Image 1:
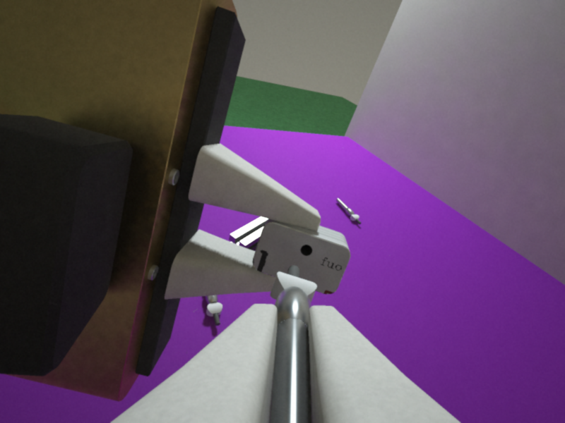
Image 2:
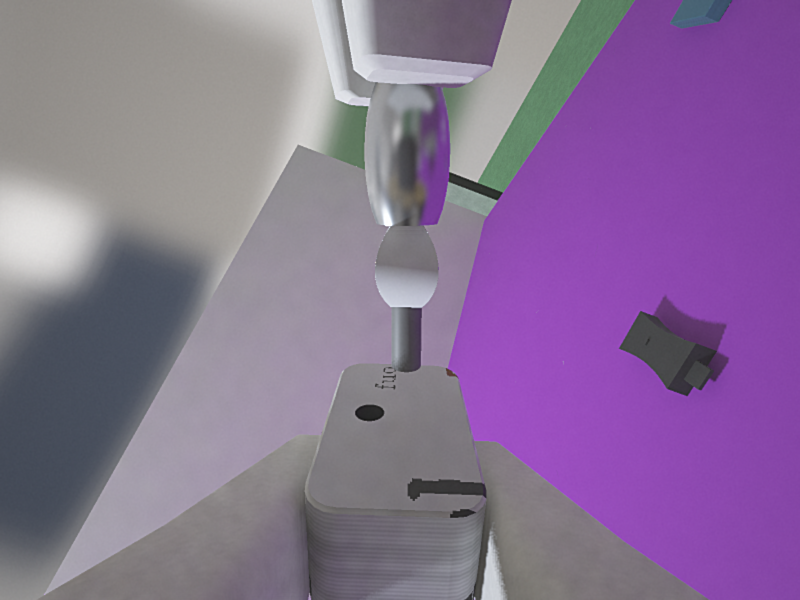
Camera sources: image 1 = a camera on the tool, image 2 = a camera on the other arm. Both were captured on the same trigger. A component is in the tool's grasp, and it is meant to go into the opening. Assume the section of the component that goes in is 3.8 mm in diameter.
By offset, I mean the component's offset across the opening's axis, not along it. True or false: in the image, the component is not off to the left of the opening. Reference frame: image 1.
False
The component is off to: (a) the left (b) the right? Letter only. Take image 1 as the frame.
a
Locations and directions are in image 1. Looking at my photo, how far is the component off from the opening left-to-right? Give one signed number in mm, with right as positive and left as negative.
-3.4 mm
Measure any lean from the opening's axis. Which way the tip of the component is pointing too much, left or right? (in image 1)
It points too much to the left.
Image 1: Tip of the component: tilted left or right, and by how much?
Left by 3.6°
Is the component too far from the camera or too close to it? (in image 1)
Too far from the camera, by 4.2 mm.
